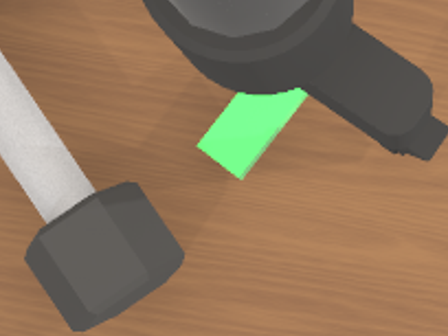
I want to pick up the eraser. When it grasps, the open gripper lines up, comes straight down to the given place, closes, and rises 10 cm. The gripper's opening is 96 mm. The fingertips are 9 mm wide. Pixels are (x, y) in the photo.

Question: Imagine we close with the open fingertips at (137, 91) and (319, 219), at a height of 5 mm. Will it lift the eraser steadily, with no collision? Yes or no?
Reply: Yes
